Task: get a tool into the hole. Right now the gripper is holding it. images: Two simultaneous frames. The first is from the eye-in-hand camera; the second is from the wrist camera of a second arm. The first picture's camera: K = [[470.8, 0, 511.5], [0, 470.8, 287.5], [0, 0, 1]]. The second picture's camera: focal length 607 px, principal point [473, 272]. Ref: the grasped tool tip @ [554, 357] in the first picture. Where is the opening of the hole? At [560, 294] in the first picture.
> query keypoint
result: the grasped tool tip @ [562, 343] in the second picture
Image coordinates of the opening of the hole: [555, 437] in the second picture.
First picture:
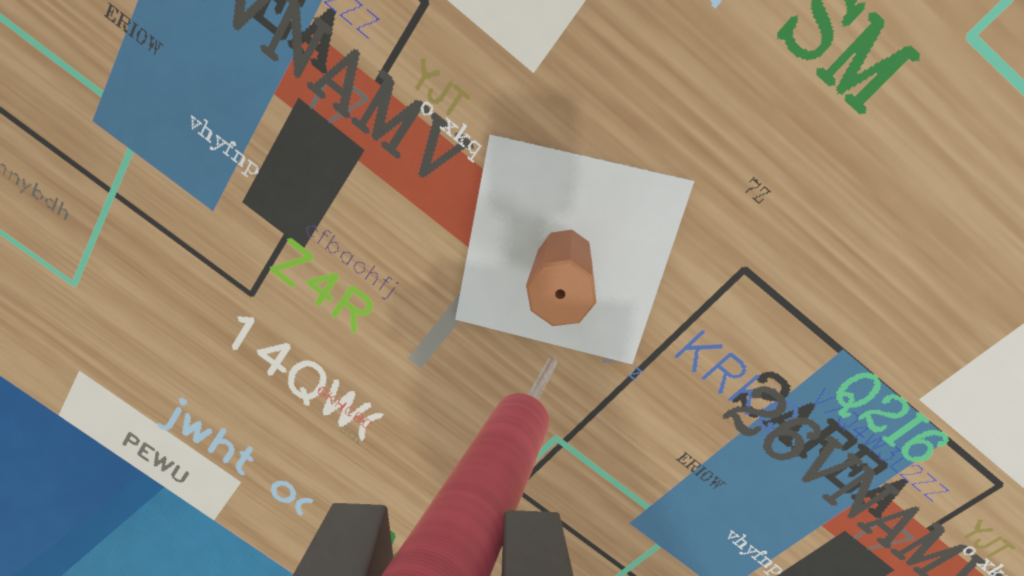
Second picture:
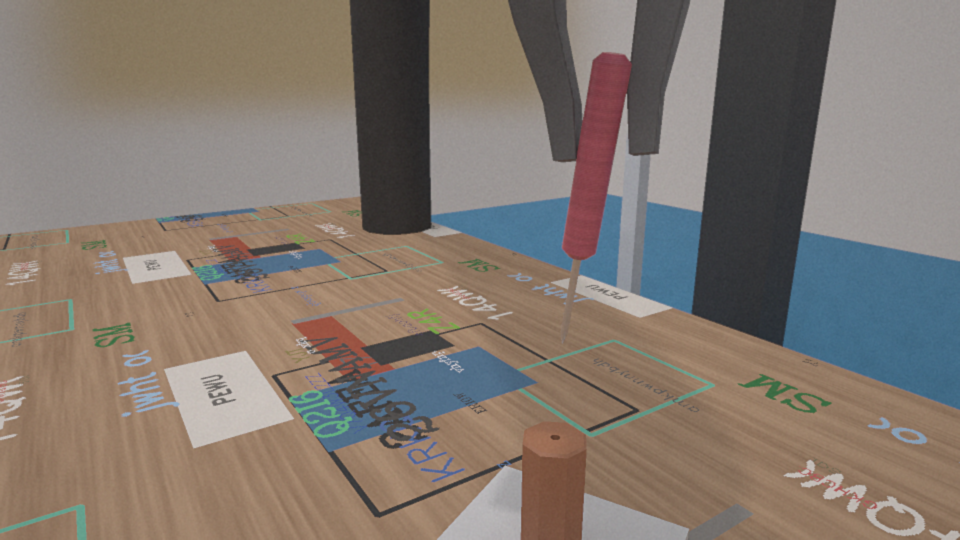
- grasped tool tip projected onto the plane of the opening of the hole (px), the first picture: [559, 311]
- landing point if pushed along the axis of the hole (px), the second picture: [558, 428]
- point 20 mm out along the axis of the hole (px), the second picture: [557, 377]
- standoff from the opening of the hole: 28.8 mm

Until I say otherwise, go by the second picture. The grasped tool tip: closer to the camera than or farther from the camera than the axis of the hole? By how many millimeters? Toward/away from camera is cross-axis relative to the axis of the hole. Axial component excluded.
farther, 5.2 mm

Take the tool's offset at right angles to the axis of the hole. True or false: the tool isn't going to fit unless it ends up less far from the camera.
True
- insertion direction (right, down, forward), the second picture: [0.01, 0.96, 0.29]

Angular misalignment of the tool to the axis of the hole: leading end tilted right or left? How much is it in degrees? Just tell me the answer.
left, 6.6°

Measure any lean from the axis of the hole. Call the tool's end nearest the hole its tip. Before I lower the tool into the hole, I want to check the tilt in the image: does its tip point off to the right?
No
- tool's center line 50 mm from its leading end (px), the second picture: [591, 181]
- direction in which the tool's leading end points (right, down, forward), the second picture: [-0.09, 0.90, 0.43]
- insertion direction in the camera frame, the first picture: [0.13, -0.31, 0.94]
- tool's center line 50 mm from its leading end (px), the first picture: [483, 491]

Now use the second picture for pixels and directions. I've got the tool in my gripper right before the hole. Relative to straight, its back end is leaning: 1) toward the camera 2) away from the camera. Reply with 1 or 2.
1

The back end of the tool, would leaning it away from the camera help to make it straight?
Yes
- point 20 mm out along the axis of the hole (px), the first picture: [557, 321]

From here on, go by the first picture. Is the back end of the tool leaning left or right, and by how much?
Left, 8.2°

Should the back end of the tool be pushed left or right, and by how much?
Right, 8.2°
